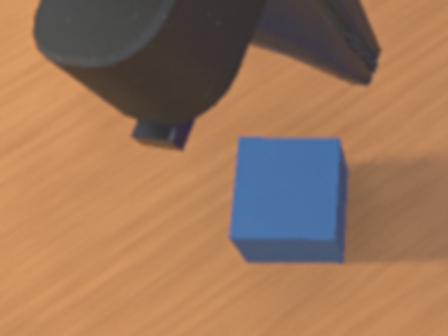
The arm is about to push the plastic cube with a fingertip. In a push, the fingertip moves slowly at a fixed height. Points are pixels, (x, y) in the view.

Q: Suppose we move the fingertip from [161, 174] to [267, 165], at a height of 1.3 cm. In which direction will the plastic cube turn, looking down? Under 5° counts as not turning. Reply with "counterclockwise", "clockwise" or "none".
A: clockwise
